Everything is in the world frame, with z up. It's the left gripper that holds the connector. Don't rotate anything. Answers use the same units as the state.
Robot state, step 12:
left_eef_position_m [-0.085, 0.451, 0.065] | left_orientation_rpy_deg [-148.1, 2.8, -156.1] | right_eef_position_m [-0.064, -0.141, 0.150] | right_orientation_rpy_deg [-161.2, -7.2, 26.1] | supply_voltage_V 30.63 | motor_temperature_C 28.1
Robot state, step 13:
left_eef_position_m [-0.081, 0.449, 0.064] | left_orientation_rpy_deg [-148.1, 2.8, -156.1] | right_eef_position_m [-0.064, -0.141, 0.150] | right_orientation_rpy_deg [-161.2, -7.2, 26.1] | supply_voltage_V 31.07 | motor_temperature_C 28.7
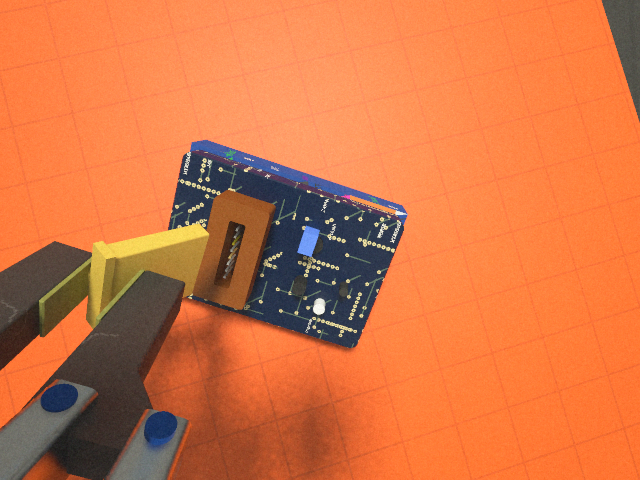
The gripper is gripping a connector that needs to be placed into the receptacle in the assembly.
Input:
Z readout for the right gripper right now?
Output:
0.150
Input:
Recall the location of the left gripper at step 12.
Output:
[-0.085, 0.451, 0.065]
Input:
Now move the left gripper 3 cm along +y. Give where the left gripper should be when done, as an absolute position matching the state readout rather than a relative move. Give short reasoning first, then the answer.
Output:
Now at [-0.081, 0.449, 0.064]
Move by [0.000, 0.030, 0.000]
x: -0.081 + 0.000 = -0.081
y: 0.449 + 0.030 = 0.479
z: 0.064 + 0.000 = 0.064
=> [-0.081, 0.479, 0.064]
